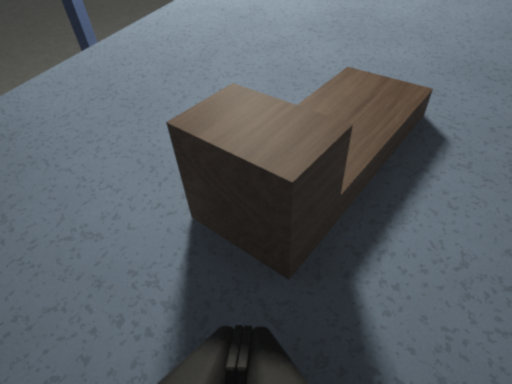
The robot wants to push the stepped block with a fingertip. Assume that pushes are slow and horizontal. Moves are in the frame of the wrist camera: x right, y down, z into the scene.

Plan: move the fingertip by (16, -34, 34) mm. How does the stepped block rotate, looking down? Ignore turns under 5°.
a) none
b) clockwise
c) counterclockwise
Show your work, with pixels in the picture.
The push goes from (244, 348) to (286, 225).
In the picture, it goes mostly up.
The center of mass is at (308, 149). Projected to the push's height, it's at (307, 164).
The push's line passes through the center of mass.
Pushing up, through the center of mass, slides it with almost no turn.
Answer: a

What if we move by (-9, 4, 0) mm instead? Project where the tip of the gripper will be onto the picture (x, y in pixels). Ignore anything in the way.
(212, 361)

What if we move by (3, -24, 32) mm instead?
(255, 250)

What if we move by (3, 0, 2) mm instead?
(253, 345)

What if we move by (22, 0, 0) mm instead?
(317, 348)
